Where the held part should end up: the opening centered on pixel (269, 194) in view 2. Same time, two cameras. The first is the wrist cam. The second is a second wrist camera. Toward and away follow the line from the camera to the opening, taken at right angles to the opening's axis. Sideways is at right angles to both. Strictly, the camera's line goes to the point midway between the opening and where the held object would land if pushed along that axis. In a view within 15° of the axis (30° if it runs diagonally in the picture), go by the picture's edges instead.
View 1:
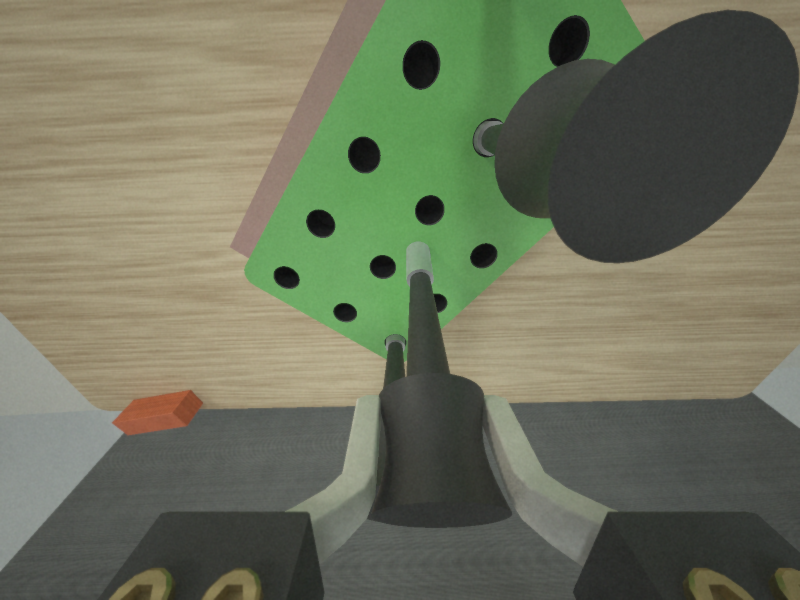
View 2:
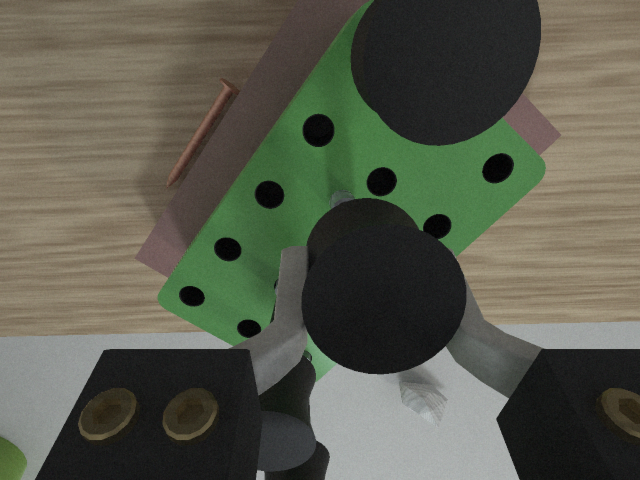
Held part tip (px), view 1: [417, 251]
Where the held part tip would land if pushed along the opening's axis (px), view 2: [342, 201]
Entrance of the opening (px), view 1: [483, 256]
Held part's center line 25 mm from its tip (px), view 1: [421, 297]
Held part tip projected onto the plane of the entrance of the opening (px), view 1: [417, 250]
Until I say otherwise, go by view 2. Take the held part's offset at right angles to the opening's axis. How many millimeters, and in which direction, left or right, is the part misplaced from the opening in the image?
24.9 mm, right
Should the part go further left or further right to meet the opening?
left
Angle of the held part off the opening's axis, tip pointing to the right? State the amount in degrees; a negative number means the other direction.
+1
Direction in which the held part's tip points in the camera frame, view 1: [0.00, -0.69, 0.72]
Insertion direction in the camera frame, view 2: [0.00, -0.47, 0.88]
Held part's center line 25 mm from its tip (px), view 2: [348, 218]
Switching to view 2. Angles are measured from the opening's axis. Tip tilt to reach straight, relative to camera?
11° toward the camera.
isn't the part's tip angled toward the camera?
no
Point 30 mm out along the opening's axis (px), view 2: [256, 234]
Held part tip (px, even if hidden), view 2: [342, 202]
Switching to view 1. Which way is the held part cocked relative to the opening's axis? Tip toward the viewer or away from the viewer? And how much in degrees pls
10° toward
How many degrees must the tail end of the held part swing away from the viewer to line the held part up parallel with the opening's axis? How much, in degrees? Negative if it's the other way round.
-10
